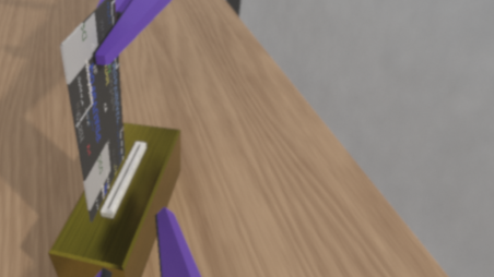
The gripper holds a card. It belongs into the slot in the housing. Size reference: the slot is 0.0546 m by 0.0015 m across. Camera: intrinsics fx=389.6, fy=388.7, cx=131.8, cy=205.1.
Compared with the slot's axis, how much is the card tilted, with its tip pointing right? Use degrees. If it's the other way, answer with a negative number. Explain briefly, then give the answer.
Tip at x=109, y=185
50 mm back along its center line: x=100, y=101
If it were straight, that would be at x=94, y=103
The difference has a component of 5.7 px right
At about 2.3 px/mm, that's 5.7 / 2.3 = 2.5 mm
Its top leans asin(2.5 / 50) = 3° that way, so its tip points left
Answer: -3

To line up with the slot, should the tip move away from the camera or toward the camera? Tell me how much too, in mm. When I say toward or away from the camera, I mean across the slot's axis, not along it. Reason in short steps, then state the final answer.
Tip at x=109, y=185, slot at x=125, y=174
Gap along the axis ≈ 5.8 mm
Pushed straight in, it lands at x=110, y=193
Its miss has a component of 17.0 px toward the camera
Scale that way ≈ 1.25 px/mm
Offset = 17.0 / 1.25 = 13.6 mm
Answer: away, 13.6 mm

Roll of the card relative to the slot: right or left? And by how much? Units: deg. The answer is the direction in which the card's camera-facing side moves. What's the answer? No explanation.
right, 2°

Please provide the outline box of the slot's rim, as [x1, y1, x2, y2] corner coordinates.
[106, 144, 140, 207]

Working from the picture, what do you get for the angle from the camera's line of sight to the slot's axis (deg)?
48°

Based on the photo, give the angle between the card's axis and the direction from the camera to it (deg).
48°

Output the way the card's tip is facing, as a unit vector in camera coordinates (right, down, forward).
[0.04, 0.70, 0.71]

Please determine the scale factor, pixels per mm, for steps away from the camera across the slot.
1.2
